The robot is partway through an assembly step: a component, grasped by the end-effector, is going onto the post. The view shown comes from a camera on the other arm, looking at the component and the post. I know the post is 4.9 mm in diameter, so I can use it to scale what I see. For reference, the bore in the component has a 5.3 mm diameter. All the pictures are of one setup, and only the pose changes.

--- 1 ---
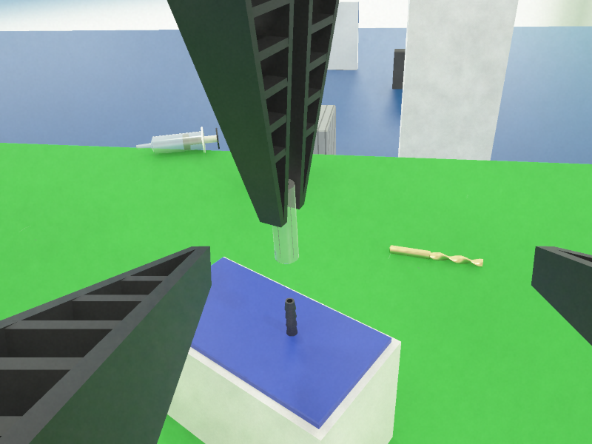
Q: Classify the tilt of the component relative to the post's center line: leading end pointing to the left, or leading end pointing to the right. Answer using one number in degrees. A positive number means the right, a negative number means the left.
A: 0

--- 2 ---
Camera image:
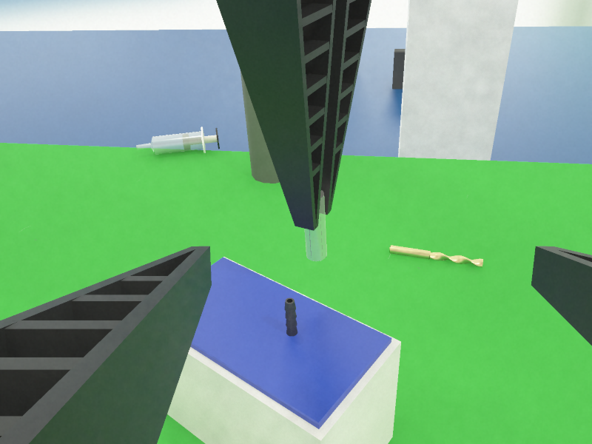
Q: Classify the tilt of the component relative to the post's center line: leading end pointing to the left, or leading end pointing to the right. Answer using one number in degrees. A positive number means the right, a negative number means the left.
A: 1

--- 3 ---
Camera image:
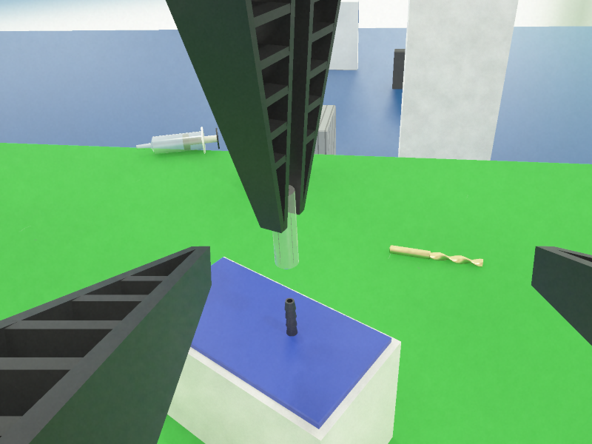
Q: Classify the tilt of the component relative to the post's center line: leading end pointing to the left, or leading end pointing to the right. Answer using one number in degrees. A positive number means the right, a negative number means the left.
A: 0
